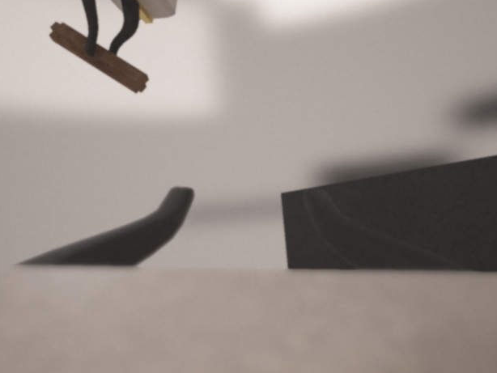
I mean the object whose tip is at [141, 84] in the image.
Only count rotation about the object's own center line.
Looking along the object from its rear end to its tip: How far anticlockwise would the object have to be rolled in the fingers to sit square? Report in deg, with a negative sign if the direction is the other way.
-16

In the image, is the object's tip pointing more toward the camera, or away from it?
toward
